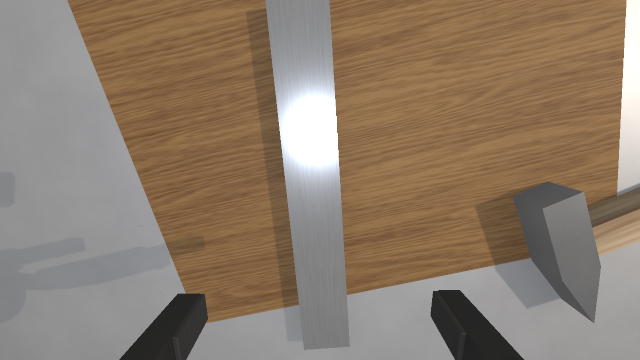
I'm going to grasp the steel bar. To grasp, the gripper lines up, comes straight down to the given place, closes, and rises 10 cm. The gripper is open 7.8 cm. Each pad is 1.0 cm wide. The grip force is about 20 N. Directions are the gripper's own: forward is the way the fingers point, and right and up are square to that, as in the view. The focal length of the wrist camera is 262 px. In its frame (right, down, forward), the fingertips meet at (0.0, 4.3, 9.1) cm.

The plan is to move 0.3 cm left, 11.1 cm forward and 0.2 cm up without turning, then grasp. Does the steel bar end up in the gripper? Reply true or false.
true
